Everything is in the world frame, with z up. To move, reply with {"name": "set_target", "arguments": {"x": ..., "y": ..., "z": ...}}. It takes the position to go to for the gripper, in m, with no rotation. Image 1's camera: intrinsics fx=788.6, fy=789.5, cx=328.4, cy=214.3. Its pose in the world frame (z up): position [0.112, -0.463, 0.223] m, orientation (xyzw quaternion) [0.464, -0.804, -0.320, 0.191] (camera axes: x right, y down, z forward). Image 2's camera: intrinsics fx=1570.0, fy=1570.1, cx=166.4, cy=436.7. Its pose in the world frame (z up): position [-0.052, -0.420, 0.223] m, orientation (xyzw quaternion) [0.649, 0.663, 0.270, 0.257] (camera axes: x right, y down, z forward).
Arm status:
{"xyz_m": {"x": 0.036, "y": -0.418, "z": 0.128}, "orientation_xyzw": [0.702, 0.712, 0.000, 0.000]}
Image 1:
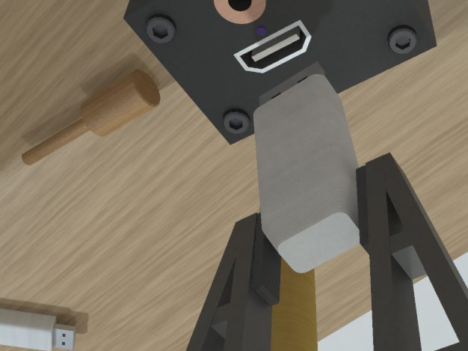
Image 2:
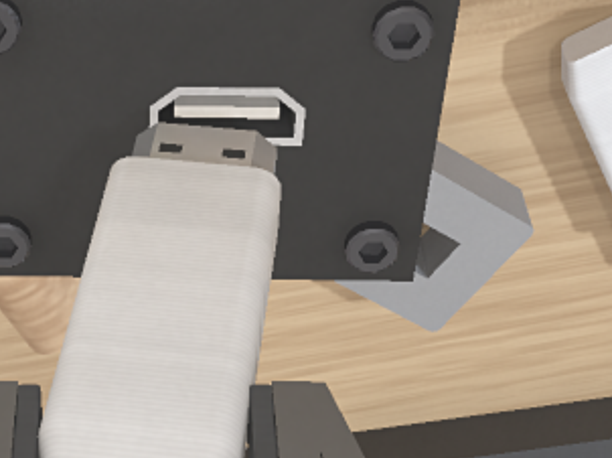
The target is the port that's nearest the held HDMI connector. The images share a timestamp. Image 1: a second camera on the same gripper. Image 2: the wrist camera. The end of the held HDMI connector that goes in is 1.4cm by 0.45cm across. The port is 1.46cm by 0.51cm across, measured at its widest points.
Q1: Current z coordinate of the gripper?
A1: 0.128
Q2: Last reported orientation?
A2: [0.702, 0.712, 0.000, 0.000]
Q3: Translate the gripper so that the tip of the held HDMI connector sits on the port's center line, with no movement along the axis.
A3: {"name": "set_target", "arguments": {"x": 0.040, "y": -0.415, "z": 0.128}}
